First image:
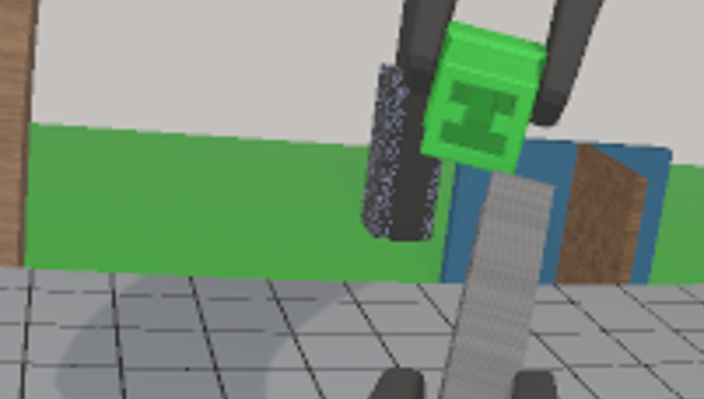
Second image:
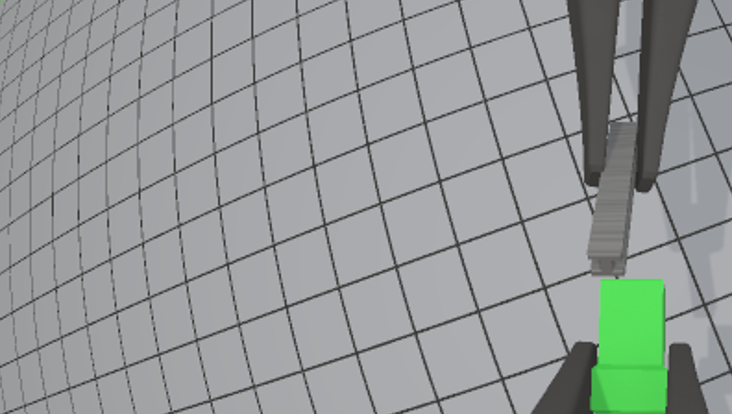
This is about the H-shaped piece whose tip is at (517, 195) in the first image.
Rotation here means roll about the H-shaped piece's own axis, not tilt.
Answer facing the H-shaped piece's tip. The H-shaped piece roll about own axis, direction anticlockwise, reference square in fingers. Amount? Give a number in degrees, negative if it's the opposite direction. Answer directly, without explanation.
15
